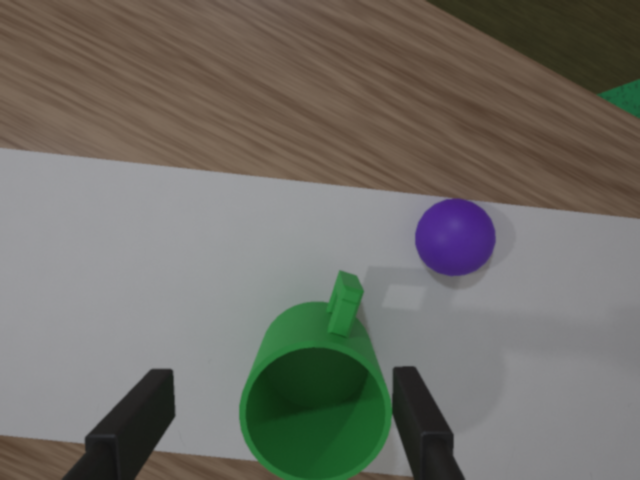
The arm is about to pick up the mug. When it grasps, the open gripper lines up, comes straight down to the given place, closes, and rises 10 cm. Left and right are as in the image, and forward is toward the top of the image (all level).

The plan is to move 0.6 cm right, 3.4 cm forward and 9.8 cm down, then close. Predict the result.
A finger catches its edge, and pushes it aside.

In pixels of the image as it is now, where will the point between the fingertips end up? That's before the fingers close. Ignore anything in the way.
(306, 261)

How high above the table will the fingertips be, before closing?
3.2 cm

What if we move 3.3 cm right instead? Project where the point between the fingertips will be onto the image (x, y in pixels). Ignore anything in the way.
(370, 391)

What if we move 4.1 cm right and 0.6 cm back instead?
(390, 406)

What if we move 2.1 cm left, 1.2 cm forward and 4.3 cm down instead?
(247, 326)

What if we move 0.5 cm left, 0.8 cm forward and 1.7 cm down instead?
(275, 354)

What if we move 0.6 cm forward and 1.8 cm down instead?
(287, 357)

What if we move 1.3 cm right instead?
(317, 392)

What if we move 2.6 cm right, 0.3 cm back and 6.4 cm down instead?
(342, 340)

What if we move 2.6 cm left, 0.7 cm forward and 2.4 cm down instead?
(227, 351)
